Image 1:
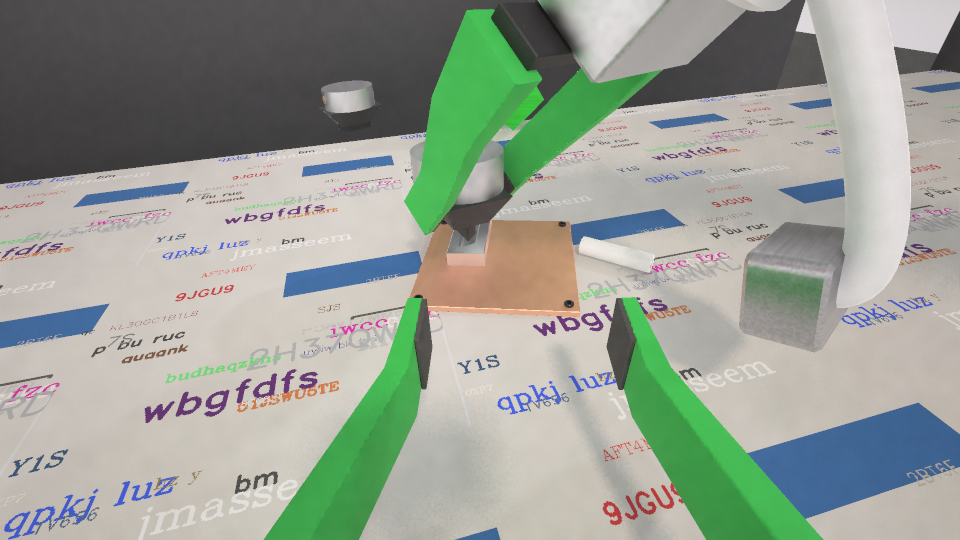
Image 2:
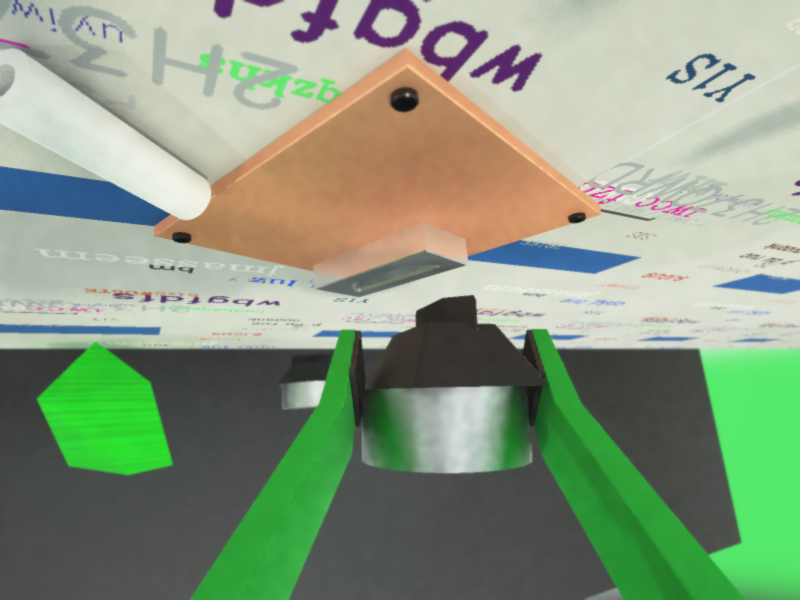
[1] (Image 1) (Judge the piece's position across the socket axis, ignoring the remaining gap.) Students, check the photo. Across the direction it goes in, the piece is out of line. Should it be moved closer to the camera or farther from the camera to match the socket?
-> Farther
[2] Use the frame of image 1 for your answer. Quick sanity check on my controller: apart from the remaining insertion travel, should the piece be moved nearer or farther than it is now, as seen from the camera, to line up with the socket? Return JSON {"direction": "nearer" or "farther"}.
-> {"direction": "farther"}
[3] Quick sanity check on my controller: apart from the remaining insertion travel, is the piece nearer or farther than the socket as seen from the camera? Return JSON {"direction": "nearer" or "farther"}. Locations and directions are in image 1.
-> {"direction": "nearer"}
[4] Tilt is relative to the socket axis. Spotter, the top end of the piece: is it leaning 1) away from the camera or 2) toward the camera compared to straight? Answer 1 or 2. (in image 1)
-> 1
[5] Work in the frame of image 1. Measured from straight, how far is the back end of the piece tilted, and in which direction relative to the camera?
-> 4°, away from the camera
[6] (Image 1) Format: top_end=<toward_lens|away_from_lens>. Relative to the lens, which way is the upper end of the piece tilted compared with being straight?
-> top_end=away_from_lens
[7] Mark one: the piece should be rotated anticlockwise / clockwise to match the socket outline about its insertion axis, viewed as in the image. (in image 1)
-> clockwise
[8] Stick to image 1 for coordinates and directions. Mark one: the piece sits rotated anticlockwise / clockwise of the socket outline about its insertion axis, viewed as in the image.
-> anticlockwise
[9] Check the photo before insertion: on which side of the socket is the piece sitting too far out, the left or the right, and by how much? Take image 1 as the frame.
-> The left, 5.4 mm
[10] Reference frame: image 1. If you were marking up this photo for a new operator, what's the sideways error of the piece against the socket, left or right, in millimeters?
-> Left, 5.4 mm
